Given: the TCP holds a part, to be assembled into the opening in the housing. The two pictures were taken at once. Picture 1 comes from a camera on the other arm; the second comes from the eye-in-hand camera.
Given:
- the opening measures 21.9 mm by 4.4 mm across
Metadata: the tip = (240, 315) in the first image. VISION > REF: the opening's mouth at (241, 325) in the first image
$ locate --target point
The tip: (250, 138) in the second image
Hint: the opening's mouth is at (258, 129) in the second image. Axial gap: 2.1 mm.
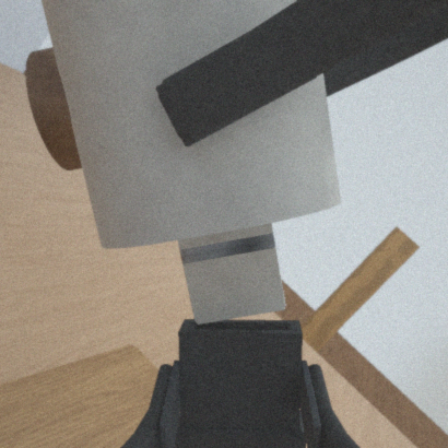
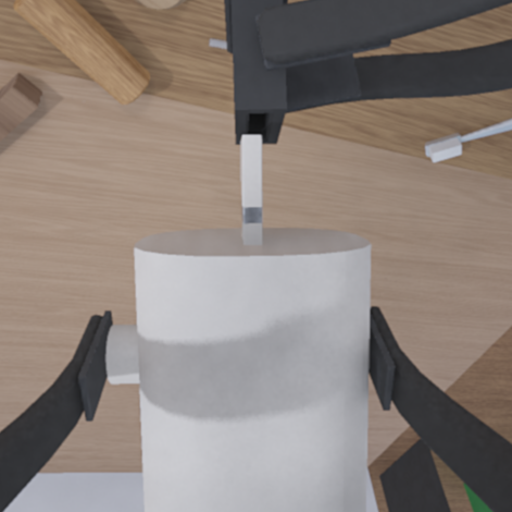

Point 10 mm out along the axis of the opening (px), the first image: (241, 284)
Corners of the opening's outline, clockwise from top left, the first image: (195, 322), (287, 323), (288, 329), (193, 328)
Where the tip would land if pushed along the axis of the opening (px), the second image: (249, 129)
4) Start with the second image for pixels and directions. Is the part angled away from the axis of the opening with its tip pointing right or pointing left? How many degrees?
Right, 1 degree
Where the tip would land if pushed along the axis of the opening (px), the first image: (240, 323)
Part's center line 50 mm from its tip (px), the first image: (198, 95)
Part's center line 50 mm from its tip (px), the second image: (252, 354)
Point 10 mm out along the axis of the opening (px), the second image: (259, 173)
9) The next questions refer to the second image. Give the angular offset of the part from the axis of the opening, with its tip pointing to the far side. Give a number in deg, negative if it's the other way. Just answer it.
-11
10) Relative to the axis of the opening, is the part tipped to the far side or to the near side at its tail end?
Far side
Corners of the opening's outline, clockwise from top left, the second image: (249, 114), (270, 113), (265, 141), (247, 141)
